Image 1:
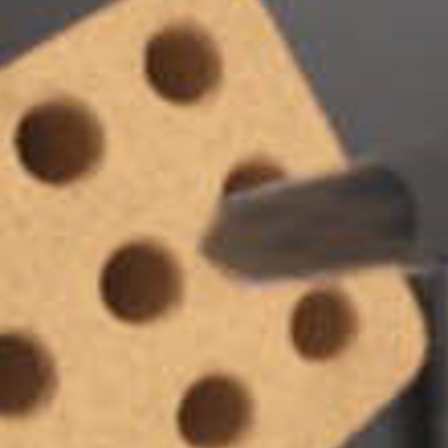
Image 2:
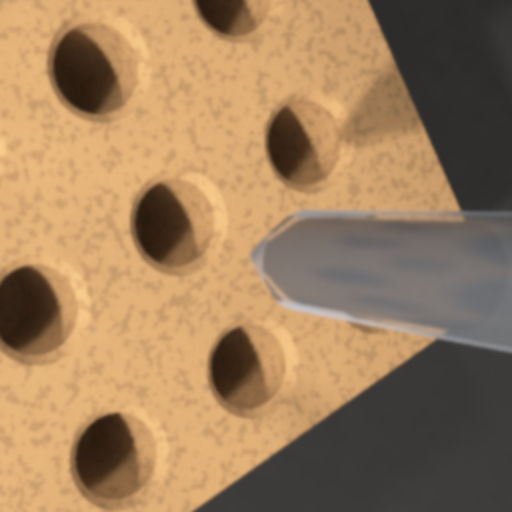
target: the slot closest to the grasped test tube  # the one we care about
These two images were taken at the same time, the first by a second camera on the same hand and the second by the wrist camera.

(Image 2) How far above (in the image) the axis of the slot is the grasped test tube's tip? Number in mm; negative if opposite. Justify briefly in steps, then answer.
Tip at (260, 256), slot at (179, 222)
Gap along the axis ≈ 26.9 mm
Pushed straight in, it lands at (183, 258)
Its miss has a component of 36.2 px toward the bottom of the picture
Scale that way ≈ 5.54 px/mm
Offset = 36.2 / 5.54 = 6.5 mm
Answer: -6.5

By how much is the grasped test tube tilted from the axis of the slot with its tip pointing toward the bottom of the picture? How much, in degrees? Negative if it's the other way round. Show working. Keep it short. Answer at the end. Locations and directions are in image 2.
Tip at (260, 256)
30 mm back along its center line: (383, 268)
If it were straight, that would be at (384, 252)
The difference has a component of 16.2 px toward the bottom of the picture
At about 7.97 px/mm, that's 16.2 / 7.97 = 2.0 mm
Its rear end leans asin(2.0 / 30) = 4° that way, so its tip points toward the top of the picture
Answer: -4
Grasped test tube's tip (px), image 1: (206, 247)
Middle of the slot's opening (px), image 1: (140, 284)
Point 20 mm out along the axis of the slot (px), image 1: (191, 286)
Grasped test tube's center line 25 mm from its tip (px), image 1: (294, 231)
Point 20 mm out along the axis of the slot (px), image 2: (233, 216)
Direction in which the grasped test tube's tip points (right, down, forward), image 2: [-0.30, -0.13, 0.95]
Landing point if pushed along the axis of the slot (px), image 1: (135, 250)

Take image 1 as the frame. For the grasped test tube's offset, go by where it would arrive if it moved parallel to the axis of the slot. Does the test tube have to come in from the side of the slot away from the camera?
No

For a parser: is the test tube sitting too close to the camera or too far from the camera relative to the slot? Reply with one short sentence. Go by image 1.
It is too close to the camera.

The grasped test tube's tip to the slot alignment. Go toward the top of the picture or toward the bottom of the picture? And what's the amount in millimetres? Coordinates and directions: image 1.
Down, 6.4 mm
